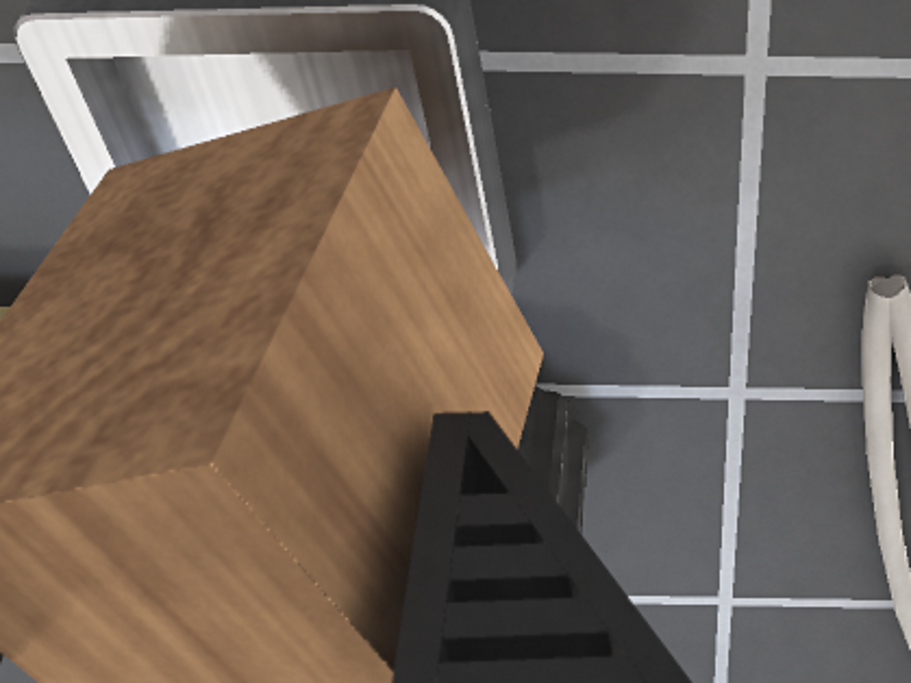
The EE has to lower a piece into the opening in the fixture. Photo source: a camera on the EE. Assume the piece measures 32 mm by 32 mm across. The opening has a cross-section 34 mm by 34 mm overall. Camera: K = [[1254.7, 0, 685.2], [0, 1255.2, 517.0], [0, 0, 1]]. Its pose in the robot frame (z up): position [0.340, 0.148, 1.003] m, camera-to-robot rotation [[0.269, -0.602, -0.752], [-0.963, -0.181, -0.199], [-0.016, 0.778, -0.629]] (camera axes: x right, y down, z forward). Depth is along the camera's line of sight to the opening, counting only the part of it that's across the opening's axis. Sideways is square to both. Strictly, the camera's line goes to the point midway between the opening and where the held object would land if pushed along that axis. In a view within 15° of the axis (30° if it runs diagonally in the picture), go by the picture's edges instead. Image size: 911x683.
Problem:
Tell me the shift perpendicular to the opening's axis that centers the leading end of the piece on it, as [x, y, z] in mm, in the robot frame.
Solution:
[-3.1, 7.5, 0.0]

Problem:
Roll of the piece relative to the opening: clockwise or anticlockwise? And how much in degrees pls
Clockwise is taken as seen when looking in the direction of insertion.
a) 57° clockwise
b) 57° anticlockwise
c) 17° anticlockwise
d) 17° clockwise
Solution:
c

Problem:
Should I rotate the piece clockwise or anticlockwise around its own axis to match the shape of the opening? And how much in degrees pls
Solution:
17° clockwise

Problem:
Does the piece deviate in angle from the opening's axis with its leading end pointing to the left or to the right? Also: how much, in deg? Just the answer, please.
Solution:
6° right

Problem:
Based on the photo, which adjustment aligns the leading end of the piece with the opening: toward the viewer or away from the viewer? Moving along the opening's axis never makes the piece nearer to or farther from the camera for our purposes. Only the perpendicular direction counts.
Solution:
Away

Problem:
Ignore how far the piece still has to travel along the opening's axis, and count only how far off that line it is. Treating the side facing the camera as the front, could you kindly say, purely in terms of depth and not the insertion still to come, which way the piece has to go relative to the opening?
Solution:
Toward the back

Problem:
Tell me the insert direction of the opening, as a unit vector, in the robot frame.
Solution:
[0.00, 0.00, -1.00]

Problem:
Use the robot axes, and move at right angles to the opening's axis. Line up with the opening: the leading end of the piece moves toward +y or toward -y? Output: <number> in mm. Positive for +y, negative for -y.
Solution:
+7.5

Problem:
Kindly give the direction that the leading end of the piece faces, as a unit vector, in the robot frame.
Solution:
[-0.01, -0.10, -1.00]

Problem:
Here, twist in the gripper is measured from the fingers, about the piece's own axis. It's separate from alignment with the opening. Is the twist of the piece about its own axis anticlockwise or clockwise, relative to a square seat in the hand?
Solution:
Anticlockwise
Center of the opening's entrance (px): x=285, y=198
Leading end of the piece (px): x=336, y=265
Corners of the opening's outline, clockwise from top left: x=65, y=58, x=409, y=50, x=468, y=314, x=184, y=319
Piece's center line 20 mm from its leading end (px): x=272, y=402
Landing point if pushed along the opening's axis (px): x=358, y=191
